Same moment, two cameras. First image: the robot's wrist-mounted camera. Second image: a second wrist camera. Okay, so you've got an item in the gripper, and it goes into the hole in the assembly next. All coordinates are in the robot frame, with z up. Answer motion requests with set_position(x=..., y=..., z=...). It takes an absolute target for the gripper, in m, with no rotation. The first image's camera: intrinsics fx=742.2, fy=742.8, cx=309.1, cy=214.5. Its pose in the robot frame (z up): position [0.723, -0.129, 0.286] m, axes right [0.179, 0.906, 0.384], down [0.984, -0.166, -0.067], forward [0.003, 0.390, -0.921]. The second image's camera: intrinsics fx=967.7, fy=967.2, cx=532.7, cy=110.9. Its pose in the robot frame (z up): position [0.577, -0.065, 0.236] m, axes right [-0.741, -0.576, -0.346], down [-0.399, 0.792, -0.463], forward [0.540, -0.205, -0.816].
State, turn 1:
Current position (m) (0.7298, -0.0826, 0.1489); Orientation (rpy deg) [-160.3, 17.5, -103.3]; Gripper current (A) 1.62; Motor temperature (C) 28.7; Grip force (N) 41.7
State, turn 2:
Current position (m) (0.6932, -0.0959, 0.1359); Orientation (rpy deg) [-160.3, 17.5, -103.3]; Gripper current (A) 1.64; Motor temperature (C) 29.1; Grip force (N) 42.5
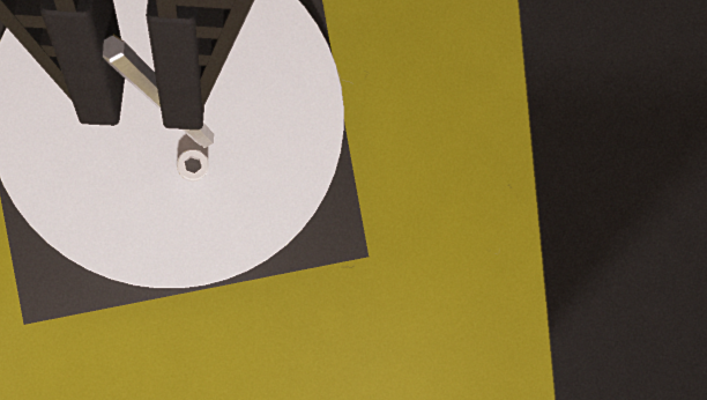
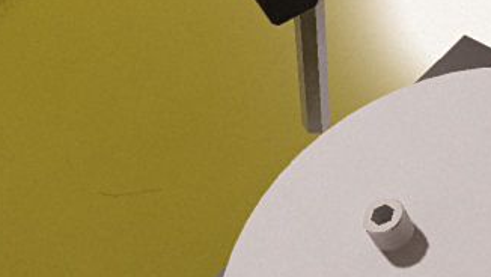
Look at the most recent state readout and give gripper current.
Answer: 1.64 A

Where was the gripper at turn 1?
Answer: (0.7298, -0.0826, 0.1489)

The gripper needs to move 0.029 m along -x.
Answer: set_position(x=0.6642, y=-0.0959, z=0.1359)
